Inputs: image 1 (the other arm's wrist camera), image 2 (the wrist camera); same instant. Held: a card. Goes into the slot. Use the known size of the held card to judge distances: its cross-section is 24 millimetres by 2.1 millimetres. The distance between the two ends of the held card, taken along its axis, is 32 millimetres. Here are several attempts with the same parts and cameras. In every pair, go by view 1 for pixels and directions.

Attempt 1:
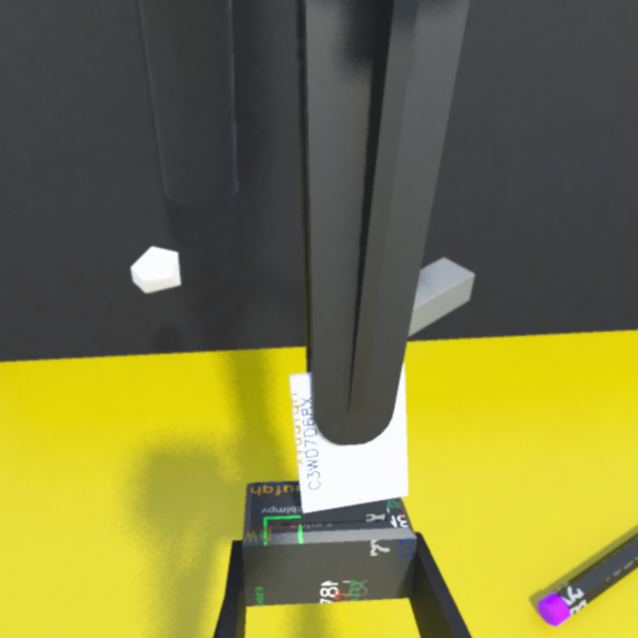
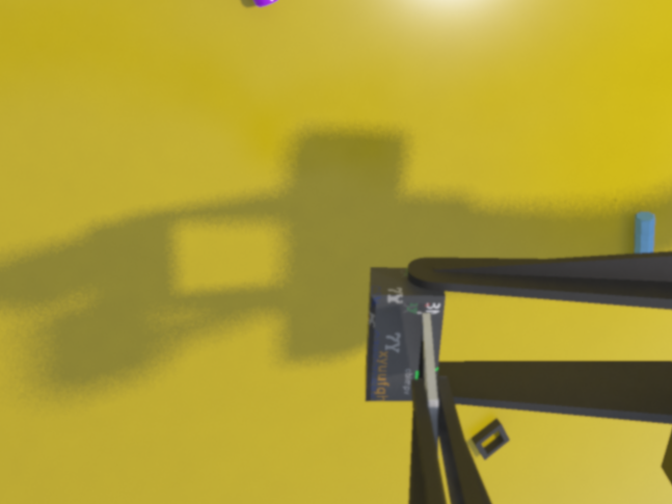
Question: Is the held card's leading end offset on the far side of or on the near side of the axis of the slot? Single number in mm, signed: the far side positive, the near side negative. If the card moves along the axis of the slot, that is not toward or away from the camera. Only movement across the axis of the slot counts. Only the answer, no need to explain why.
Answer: 0.6
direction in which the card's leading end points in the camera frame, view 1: [0.08, 0.95, 0.29]

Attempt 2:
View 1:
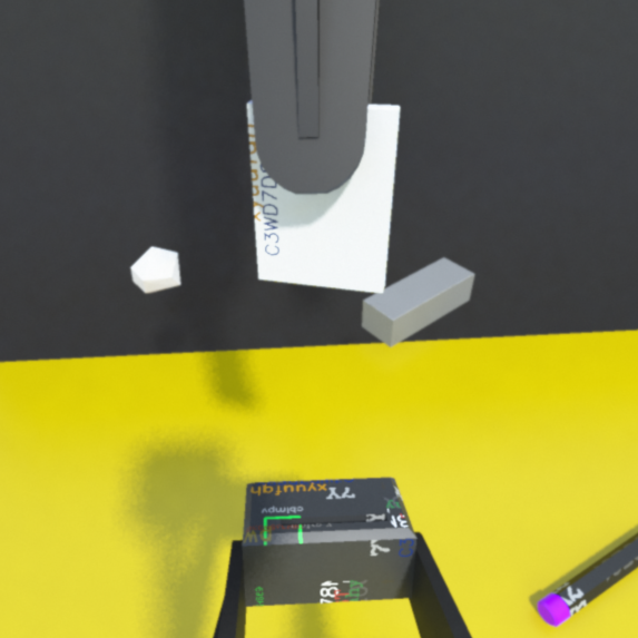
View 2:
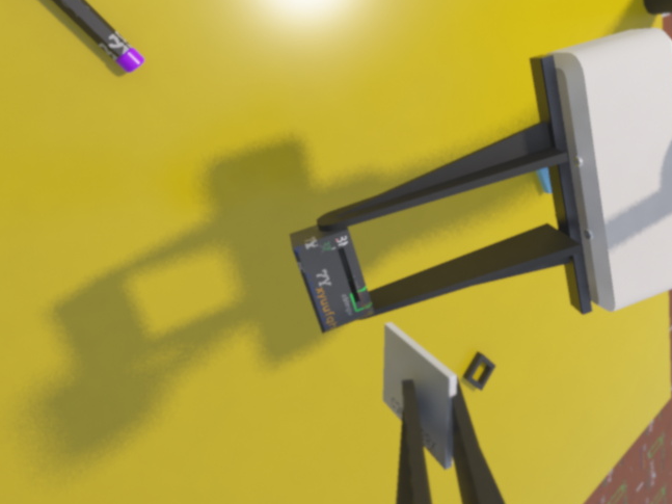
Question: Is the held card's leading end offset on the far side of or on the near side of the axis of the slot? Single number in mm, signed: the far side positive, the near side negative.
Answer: -0.7
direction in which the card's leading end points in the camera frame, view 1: [0.01, 0.82, 0.57]
